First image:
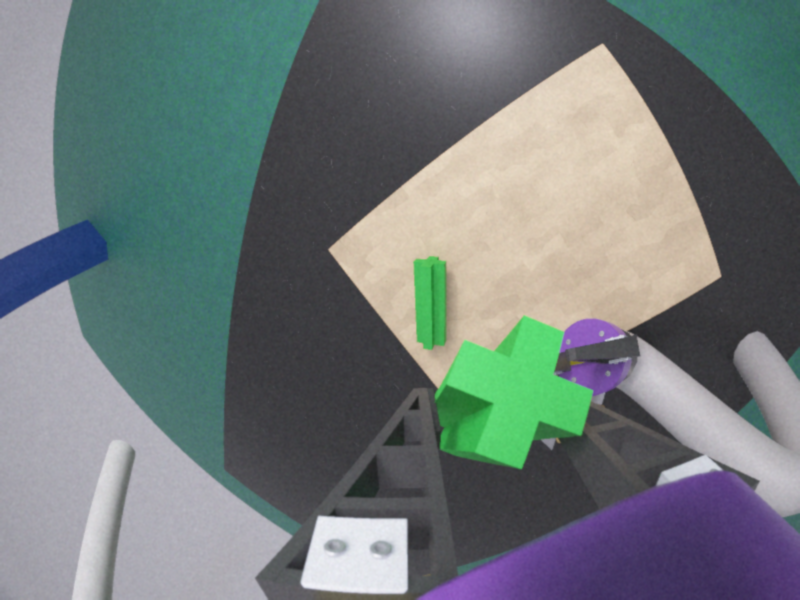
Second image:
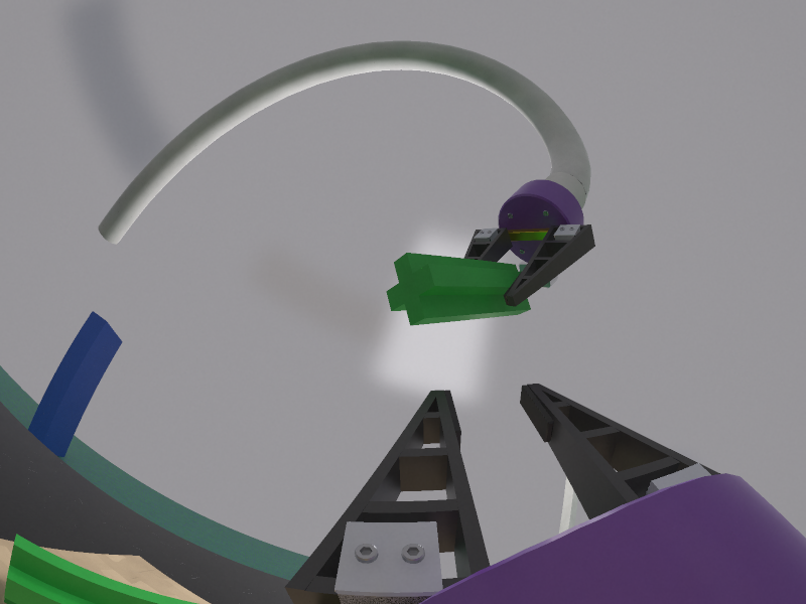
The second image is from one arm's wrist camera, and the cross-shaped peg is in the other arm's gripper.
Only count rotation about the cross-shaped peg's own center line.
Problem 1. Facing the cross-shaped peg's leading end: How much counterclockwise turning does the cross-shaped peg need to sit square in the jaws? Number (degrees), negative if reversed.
-26

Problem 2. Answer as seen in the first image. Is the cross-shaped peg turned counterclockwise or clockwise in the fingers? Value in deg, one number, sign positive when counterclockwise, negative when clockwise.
-26

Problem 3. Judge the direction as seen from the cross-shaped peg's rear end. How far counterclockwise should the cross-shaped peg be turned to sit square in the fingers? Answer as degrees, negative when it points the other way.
26

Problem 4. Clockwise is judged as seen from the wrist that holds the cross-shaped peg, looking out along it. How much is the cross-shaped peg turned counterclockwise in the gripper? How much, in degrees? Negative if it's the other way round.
-26
